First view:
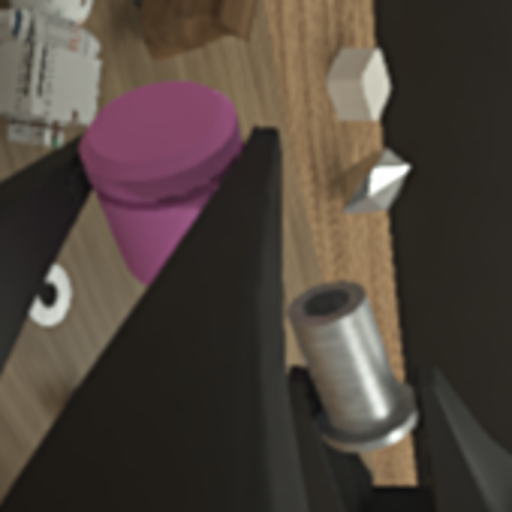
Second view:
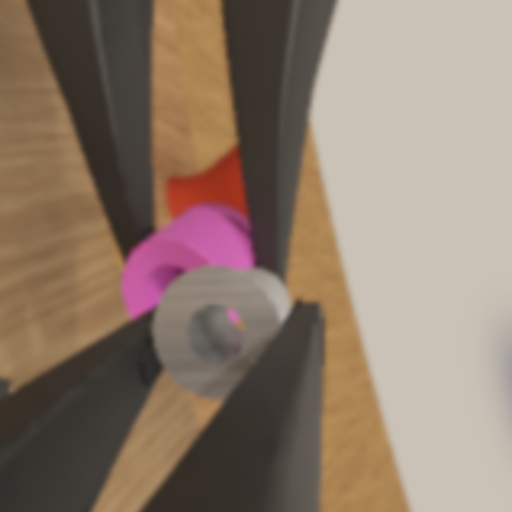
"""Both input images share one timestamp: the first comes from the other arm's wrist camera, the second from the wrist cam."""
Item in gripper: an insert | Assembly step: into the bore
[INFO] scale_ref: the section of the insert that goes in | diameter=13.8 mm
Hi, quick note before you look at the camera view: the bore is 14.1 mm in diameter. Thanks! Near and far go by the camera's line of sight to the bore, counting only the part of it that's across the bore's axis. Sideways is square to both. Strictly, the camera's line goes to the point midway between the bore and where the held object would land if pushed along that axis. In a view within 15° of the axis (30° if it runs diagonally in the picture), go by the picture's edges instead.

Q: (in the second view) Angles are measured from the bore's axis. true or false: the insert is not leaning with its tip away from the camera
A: false
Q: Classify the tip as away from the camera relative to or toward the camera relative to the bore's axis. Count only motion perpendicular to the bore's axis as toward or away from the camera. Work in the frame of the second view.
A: toward
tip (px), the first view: (326, 302)
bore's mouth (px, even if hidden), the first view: (192, 238)
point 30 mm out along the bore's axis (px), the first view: (234, 350)
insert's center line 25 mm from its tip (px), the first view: (368, 413)
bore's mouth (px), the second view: (174, 298)
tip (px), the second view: (251, 308)
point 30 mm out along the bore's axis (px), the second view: (97, 373)
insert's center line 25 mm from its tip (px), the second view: (217, 332)
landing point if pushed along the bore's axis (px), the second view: (272, 283)
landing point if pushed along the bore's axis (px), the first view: (315, 256)
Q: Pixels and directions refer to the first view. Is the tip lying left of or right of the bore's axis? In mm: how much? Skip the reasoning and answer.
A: right, 18.3 mm
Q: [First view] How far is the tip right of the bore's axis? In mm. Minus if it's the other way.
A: 18.3
